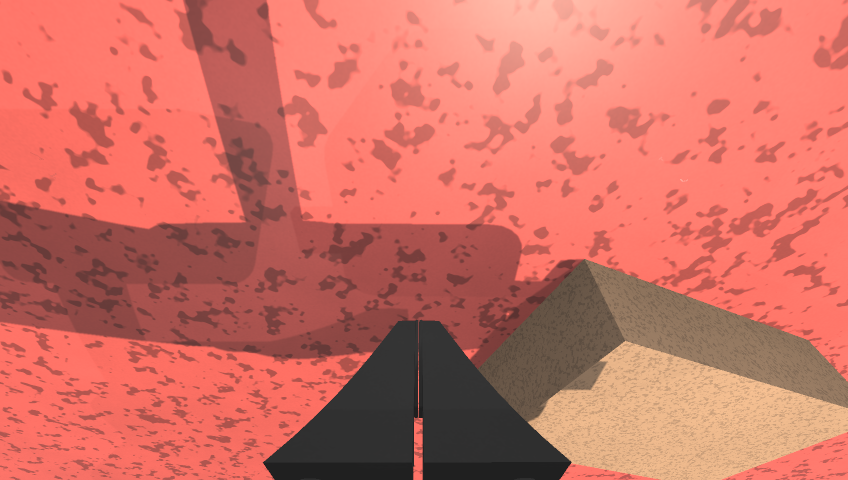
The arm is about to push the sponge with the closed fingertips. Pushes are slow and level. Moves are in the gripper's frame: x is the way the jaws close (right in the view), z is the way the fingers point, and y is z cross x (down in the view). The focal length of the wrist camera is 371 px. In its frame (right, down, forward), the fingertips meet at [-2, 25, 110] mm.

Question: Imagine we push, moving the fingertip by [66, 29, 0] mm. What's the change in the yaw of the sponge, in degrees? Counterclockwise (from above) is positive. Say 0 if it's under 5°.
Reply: 0
